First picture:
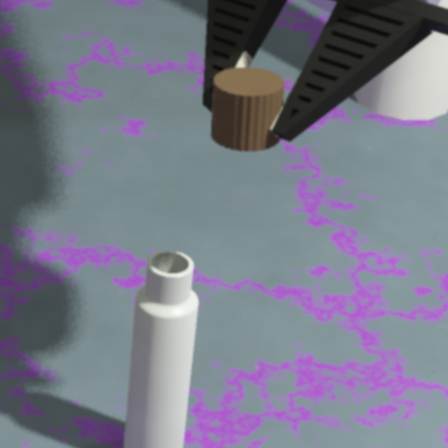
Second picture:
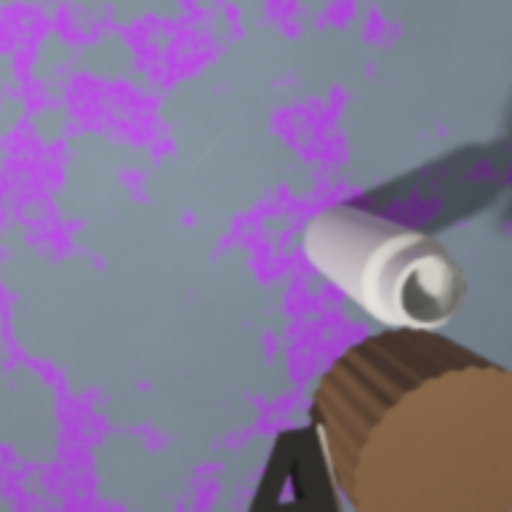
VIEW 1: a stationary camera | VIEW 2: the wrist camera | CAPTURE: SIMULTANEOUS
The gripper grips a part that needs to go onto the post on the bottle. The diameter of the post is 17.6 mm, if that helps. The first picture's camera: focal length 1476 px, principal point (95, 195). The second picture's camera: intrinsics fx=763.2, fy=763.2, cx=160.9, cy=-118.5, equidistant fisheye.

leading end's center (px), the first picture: (245, 136)
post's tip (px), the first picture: (170, 263)
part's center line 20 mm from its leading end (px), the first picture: (248, 82)
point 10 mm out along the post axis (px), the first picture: (172, 240)
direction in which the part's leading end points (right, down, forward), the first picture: [0.00, 0.88, 0.48]
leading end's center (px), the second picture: (394, 407)
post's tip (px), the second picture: (431, 292)
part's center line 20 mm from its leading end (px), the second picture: (454, 461)
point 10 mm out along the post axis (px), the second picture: (446, 301)
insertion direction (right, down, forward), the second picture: [0.01, 0.32, 0.95]
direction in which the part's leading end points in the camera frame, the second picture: [-0.06, 0.32, 0.95]
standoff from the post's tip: 67.5 mm
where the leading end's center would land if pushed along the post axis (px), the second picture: (306, 306)
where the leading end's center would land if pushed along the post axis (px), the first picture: (226, 296)
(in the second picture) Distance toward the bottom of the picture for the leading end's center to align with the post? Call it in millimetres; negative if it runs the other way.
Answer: -0.3
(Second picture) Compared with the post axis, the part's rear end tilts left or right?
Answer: right
